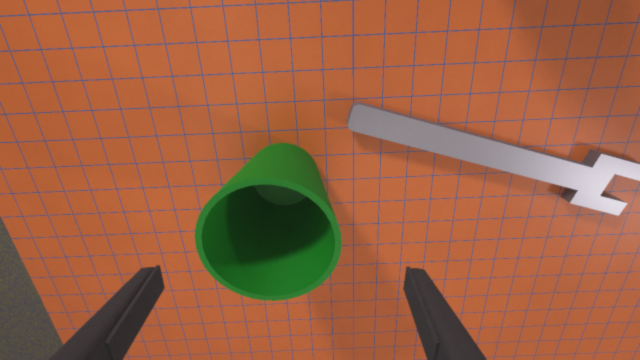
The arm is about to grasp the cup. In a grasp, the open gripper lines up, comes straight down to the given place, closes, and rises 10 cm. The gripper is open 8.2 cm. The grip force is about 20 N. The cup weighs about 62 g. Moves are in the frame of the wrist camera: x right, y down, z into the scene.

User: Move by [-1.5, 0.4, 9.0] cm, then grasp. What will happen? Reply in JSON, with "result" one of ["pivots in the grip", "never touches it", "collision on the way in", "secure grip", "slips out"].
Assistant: {"result": "secure grip"}
